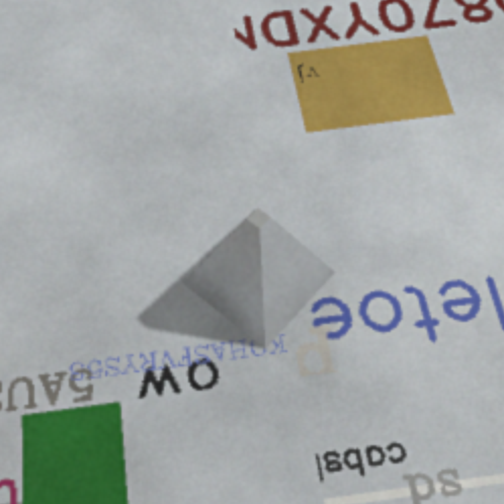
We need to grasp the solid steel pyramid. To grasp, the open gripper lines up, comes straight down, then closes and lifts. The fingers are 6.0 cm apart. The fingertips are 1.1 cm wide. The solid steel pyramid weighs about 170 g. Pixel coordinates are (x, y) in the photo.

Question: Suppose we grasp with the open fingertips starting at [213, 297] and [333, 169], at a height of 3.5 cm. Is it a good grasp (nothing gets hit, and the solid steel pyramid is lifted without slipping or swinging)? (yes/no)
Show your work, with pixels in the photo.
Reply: Way in: clear.
The fingers overlap it by 0.4 cm from their tips.
Width at the pads: 0.8 cm
Once gripped, the pads press on it about 20° from head-on.
Weight: about 170 g
Center of mass: [258, 261], 0.2 cm horizontally from the middle of where it's gripped
The pads can hold that.
Answer: yes
